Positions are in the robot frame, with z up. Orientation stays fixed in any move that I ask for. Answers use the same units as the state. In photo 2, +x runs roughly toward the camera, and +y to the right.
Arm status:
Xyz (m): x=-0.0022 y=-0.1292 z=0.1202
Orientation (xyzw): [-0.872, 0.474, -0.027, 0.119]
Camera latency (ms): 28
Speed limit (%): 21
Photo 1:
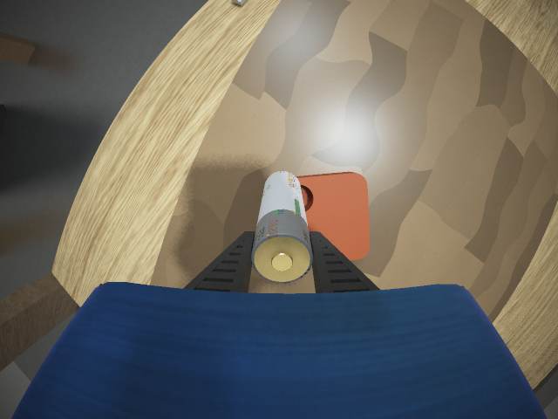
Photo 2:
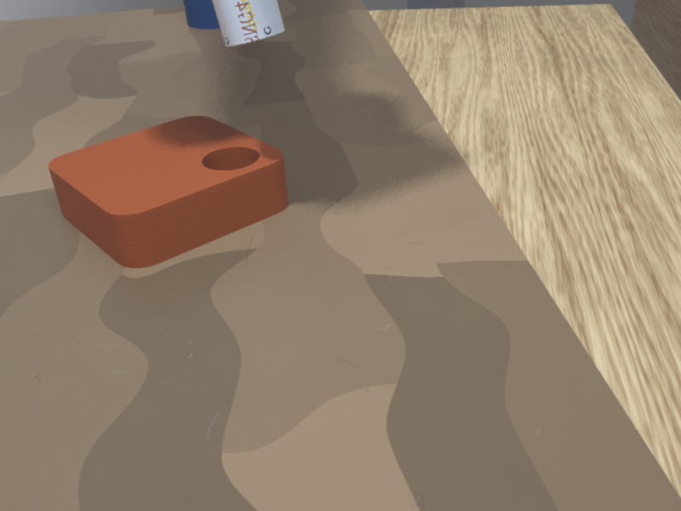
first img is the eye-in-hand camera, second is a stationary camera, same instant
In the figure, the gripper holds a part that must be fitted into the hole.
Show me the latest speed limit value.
21%

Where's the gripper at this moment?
x=-0.0022 y=-0.1292 z=0.1202

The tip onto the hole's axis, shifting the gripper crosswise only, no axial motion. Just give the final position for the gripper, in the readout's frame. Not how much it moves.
x=-0.0082 y=-0.1448 z=0.1202
